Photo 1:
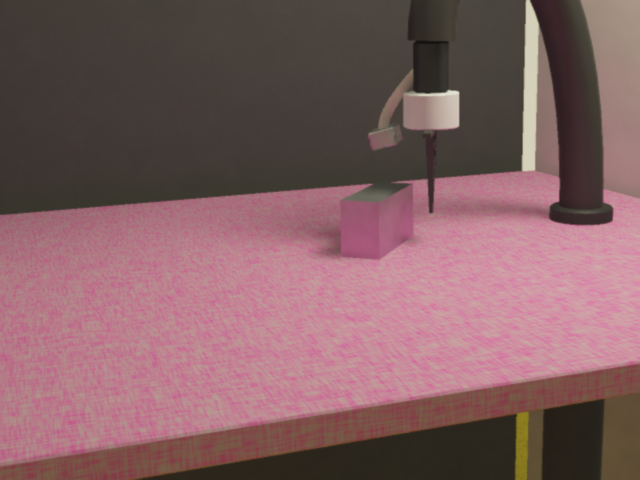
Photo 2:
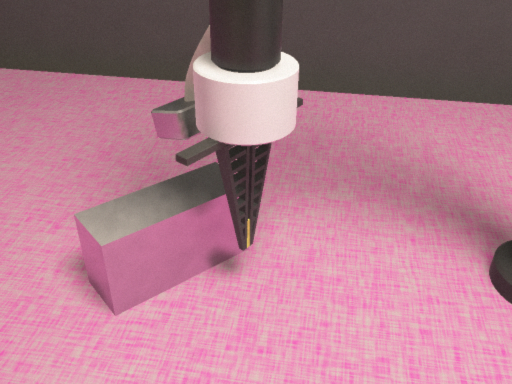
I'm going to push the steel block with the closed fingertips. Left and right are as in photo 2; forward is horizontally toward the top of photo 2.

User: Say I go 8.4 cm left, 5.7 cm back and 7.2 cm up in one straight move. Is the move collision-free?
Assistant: Yes
